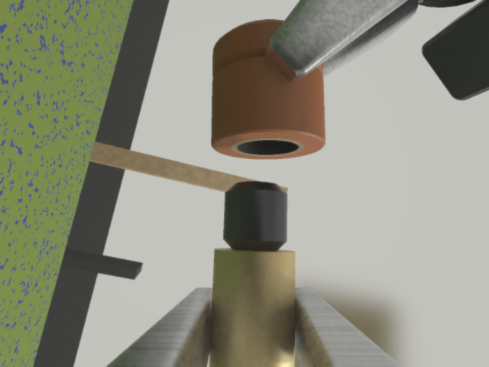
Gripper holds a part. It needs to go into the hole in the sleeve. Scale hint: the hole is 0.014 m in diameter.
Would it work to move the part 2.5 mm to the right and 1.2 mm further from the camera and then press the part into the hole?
Yes. It's already straight, so go ahead.
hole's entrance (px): (267, 148)
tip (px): (256, 184)
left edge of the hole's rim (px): (236, 148)
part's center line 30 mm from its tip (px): (252, 329)
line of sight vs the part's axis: 81°
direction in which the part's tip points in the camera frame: [0.03, -0.99, 0.16]
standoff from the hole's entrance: 8.5 mm
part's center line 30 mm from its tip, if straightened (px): (256, 329)
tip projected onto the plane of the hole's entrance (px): (256, 146)
